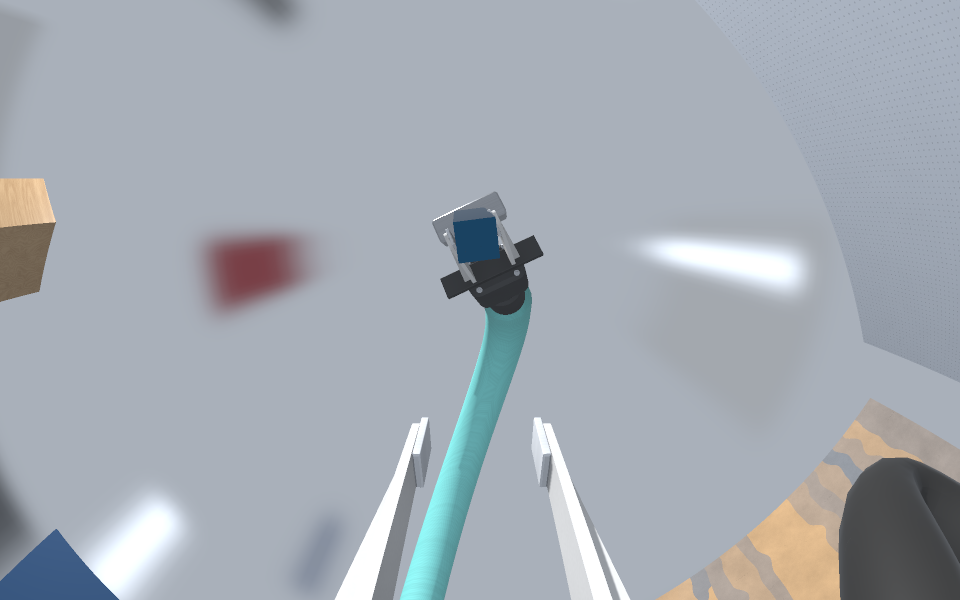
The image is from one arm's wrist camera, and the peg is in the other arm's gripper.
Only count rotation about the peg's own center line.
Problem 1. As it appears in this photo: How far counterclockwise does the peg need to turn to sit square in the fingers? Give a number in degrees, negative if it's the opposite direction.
18

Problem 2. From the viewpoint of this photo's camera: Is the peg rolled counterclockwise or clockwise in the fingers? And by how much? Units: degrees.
18 deg clockwise

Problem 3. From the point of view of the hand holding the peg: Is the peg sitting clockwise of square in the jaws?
No

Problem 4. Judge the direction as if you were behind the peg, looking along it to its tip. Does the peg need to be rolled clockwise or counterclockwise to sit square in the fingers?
Clockwise
